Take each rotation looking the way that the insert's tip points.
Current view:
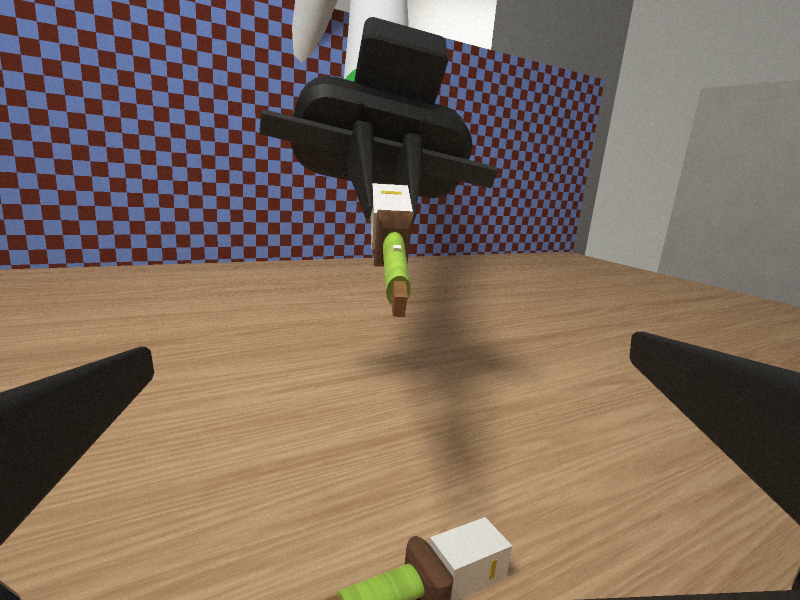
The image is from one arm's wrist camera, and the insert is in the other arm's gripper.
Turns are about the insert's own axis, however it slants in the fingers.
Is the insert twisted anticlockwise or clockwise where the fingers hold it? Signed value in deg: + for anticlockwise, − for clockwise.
-10
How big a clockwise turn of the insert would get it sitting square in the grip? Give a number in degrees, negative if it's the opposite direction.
-10
